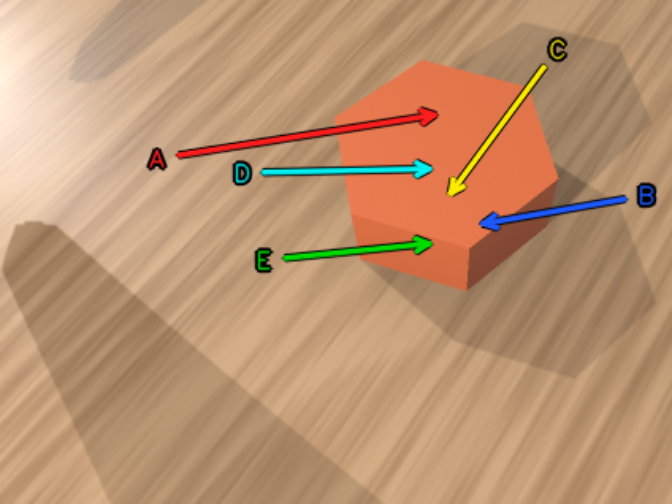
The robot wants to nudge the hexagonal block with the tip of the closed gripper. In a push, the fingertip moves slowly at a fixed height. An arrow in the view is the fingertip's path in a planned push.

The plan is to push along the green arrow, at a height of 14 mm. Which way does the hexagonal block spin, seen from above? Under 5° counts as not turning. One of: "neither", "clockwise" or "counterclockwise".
counterclockwise
